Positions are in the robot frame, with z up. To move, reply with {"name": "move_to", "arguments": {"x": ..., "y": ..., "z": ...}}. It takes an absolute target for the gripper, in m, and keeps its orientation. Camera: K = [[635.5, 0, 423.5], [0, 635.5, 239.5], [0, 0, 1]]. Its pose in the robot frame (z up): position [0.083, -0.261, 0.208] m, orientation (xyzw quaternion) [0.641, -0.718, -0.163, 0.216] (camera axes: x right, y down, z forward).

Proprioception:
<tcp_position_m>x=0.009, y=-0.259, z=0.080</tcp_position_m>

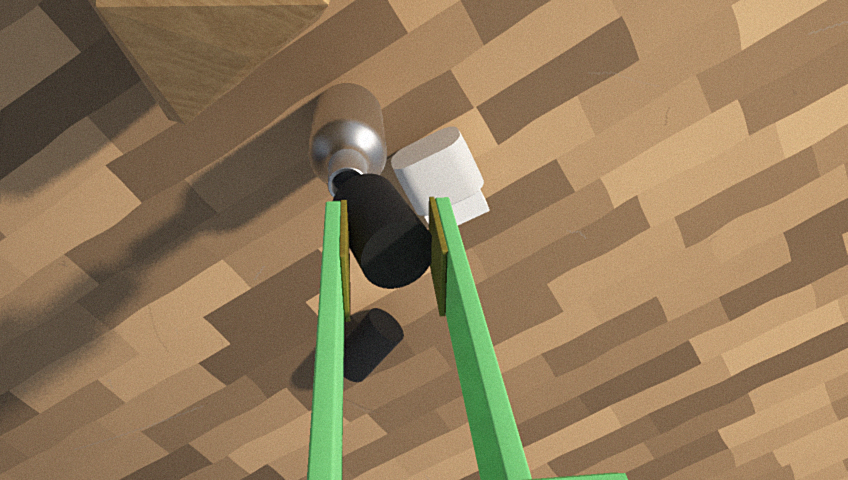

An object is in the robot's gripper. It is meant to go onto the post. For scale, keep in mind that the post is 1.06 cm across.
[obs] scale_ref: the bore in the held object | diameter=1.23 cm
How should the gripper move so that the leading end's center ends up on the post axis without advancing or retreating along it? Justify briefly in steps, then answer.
Now at x=0.009, y=-0.259, z=0.080
Move by x=0.000, y=0.004, z=0.000
x: 0.009 + 0.000 = 0.009
y: -0.259 + 0.004 = -0.255
z: 0.080 + 0.000 = 0.080
Answer: {"name": "move_to", "arguments": {"x": 0.009, "y": -0.255, "z": 0.080}}
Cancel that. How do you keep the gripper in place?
{"name": "move_to", "arguments": {"x": 0.009, "y": -0.259, "z": 0.080}}
